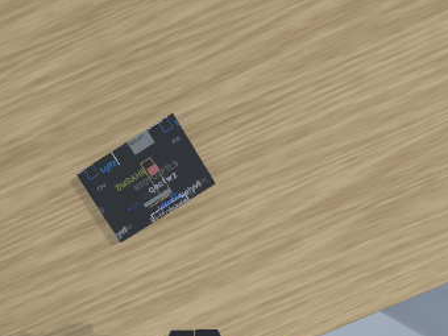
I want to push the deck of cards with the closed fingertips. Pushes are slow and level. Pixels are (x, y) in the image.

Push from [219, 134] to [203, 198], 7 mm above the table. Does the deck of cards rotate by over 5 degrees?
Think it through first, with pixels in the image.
In the image, it goes mostly down.
The center of mass is at [147, 179].
The push's line passes right of the center of mass.
Pushing down, right of the center of mass, turns it clockwise.
Answer: Yes.
